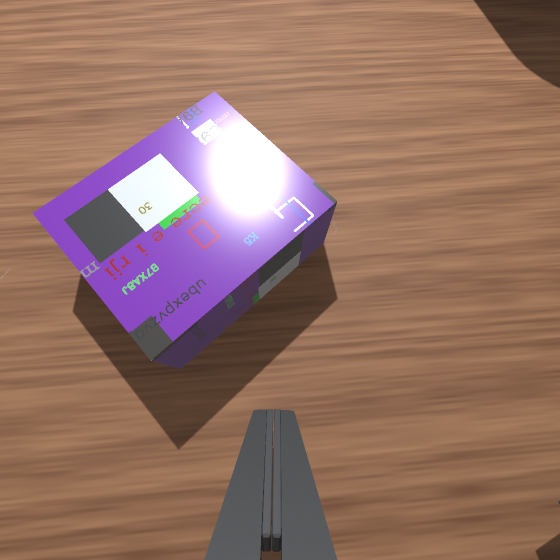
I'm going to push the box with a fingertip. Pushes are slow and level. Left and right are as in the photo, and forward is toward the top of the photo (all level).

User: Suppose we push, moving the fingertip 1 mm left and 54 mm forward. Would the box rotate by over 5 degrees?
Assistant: Yes.
